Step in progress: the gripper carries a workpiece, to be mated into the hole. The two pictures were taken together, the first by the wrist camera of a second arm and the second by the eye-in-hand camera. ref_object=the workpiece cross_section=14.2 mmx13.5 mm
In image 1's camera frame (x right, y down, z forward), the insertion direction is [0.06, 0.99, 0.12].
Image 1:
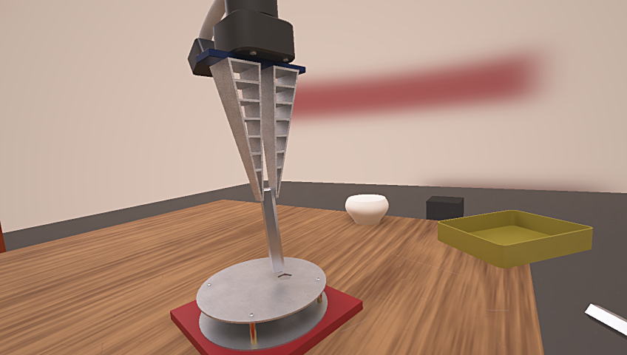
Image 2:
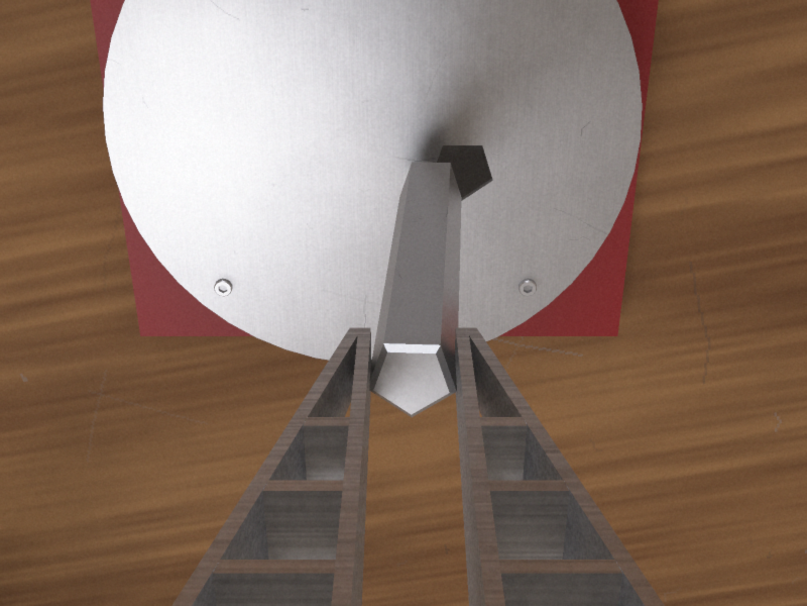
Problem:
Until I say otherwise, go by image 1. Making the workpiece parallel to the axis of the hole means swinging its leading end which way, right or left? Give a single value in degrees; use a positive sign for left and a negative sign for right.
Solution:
+4

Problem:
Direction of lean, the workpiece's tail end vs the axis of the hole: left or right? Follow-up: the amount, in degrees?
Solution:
Left, 4°

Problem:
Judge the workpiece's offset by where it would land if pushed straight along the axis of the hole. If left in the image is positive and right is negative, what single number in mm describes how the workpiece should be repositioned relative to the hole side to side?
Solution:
-6.2 mm

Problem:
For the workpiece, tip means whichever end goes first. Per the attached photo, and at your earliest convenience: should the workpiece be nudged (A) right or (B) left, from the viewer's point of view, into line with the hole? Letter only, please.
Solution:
A

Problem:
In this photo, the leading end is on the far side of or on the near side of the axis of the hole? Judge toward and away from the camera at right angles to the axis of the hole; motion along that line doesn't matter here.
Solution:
Near side

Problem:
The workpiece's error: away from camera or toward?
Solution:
Toward the camera.

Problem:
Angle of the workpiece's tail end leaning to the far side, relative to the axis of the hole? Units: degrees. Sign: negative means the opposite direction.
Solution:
-1
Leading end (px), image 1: (278, 270)
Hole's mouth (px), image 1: (285, 276)
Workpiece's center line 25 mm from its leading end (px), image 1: (274, 246)
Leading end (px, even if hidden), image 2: (430, 185)
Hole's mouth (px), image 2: (461, 170)
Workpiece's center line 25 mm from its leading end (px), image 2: (426, 229)
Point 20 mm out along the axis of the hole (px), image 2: (466, 205)
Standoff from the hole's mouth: 9.6 mm
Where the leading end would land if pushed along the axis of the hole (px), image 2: (430, 170)
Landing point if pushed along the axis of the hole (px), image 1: (279, 279)
